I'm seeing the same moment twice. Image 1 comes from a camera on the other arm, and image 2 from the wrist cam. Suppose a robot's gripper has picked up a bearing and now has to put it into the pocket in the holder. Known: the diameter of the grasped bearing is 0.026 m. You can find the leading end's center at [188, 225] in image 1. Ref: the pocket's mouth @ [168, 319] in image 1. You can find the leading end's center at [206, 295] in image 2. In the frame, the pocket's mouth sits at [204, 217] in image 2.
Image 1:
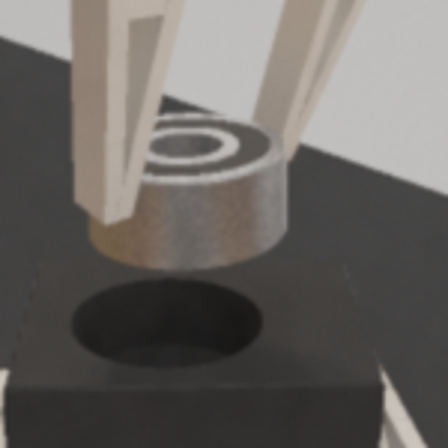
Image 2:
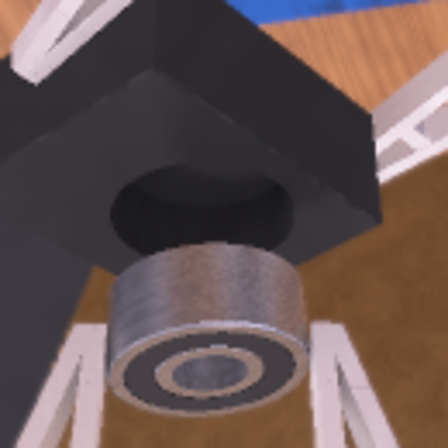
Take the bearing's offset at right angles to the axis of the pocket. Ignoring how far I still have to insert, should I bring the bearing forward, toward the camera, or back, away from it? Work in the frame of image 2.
I should bring it back.
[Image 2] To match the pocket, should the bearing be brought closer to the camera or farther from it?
Farther
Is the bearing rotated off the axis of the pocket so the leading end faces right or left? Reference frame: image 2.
left
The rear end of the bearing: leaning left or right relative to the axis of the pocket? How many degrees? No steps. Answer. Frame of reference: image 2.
right, 3 deg
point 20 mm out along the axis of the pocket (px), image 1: [169, 186]
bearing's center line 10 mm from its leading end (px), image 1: [185, 155]
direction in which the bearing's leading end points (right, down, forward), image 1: [-0.01, 0.93, 0.36]
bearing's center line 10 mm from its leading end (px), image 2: [209, 363]
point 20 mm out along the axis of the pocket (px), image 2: [202, 340]
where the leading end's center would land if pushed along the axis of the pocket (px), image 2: [208, 201]
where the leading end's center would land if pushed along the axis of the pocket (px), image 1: [186, 330]
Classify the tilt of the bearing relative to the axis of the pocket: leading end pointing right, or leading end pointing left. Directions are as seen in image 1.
right
